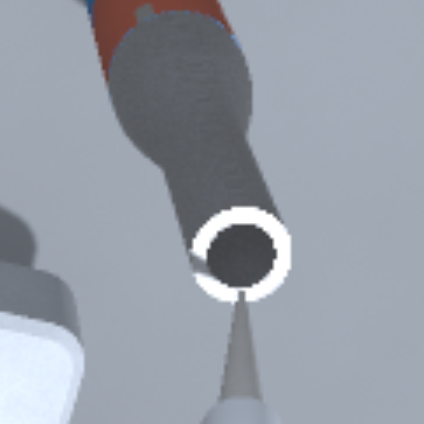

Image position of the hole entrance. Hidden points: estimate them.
(241, 255)
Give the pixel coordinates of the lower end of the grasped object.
(241, 294)
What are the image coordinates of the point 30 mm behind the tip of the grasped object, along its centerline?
(241, 404)
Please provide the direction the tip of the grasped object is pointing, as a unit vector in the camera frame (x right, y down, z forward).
[0.00, -0.54, 0.84]
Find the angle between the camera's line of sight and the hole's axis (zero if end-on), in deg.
25 deg
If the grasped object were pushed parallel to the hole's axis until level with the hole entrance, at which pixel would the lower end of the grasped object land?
(238, 286)
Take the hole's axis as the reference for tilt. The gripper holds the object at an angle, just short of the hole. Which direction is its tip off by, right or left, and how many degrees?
Right, 8 degrees
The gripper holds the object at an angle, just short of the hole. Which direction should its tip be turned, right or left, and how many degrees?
Left, 8 degrees
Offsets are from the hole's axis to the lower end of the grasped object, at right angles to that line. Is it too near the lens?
No
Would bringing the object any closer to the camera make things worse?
No
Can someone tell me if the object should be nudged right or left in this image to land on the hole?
It should be nudged right.
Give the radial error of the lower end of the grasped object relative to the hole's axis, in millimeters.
4 mm
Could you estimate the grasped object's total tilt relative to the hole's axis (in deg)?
8 deg
